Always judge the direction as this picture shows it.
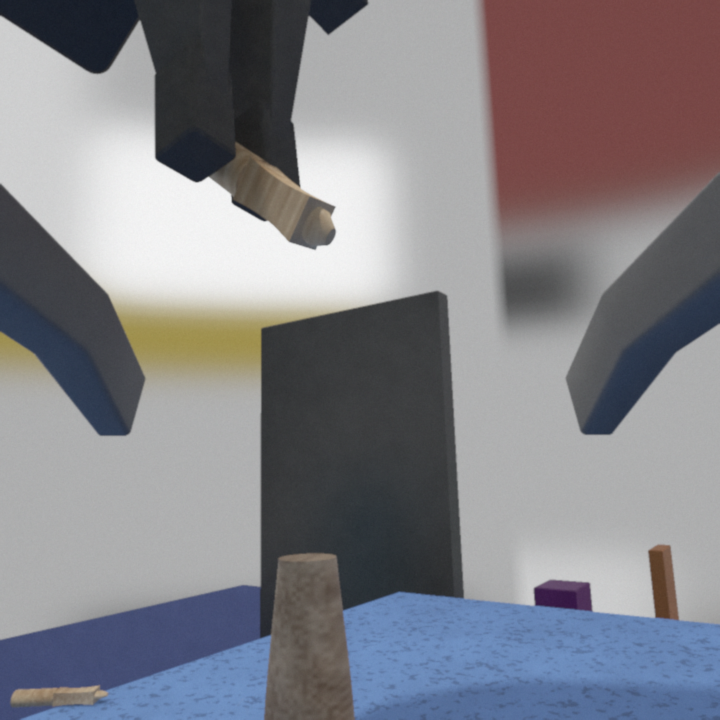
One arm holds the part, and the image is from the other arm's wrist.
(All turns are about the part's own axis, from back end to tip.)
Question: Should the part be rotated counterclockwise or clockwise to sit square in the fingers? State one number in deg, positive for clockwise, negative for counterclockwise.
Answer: +9.7
